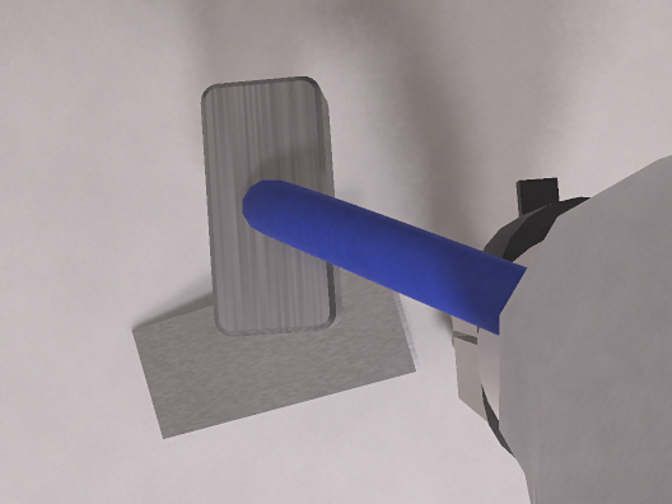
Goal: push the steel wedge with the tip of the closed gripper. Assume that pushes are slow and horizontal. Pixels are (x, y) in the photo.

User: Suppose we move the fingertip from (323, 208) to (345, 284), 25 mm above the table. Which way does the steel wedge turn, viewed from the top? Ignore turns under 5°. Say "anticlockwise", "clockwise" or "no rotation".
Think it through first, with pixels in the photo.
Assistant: In the photo, it goes mostly down.
The center of mass is at (307, 337).
The push's line passes right of the center of mass.
Pushing down, right of the center of mass, turns it clockwise.
Answer: clockwise
